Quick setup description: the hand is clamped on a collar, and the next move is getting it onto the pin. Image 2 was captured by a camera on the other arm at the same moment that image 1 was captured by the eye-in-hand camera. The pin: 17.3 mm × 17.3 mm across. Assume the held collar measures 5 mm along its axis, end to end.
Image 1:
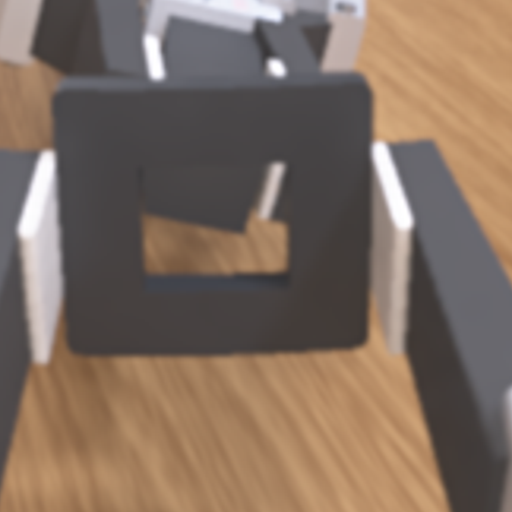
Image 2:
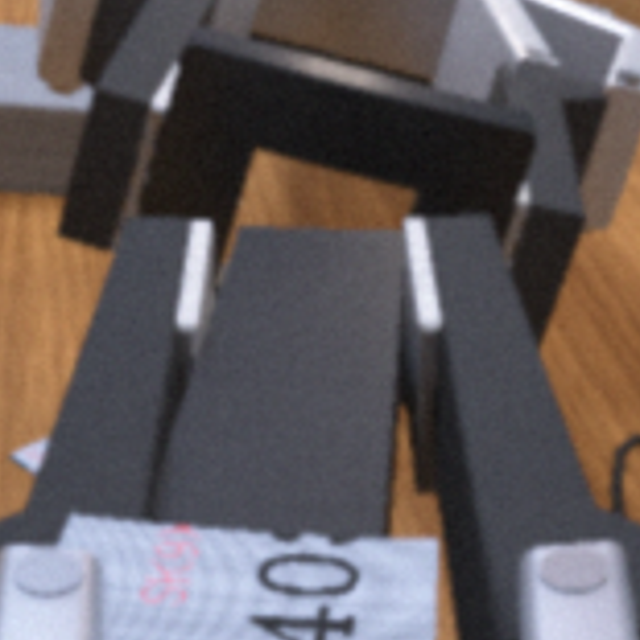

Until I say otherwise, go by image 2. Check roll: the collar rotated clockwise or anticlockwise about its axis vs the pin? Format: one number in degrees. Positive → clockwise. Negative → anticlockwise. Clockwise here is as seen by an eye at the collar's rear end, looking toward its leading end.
-15
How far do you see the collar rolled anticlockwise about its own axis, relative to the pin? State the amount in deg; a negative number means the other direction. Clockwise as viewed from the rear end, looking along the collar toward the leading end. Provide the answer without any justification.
15
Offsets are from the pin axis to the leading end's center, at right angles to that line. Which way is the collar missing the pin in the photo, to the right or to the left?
It's missing it to the left.
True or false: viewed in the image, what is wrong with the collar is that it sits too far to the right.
False
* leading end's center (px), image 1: [215, 213]
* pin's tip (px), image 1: [201, 174]
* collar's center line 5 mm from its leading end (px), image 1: [215, 229]
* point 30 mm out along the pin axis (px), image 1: [200, 267]
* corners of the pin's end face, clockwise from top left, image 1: [157, 109], [274, 134], [244, 235], [129, 211]
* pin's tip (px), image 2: [322, 297]
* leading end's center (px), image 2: [315, 240]
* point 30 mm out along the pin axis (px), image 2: [343, 179]
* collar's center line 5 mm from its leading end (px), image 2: [319, 221]
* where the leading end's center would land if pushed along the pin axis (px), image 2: [304, 296]
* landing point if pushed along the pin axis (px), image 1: [214, 176]
